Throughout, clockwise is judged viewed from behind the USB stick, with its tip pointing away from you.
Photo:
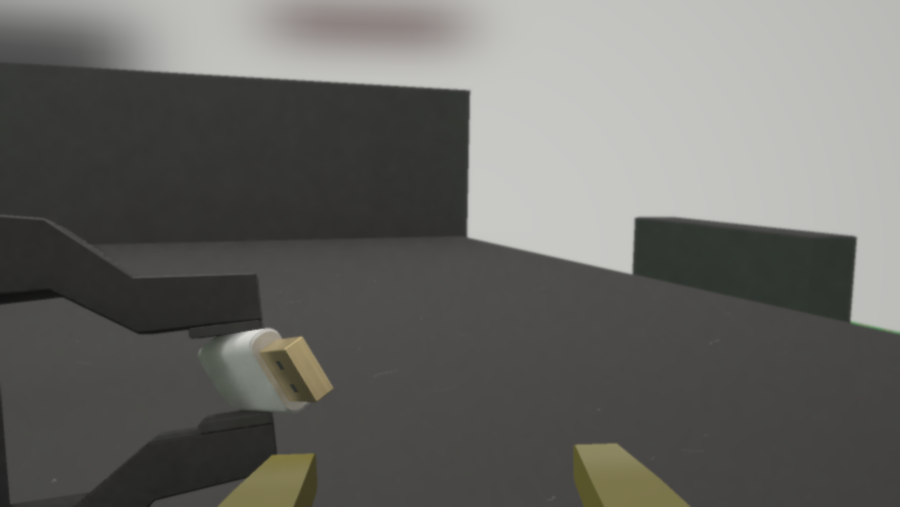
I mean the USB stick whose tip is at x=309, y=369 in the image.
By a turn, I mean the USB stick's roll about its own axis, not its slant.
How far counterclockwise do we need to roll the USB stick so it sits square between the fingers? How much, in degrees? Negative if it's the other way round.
26
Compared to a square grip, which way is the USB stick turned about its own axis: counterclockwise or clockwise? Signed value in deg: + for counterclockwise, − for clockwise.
-26
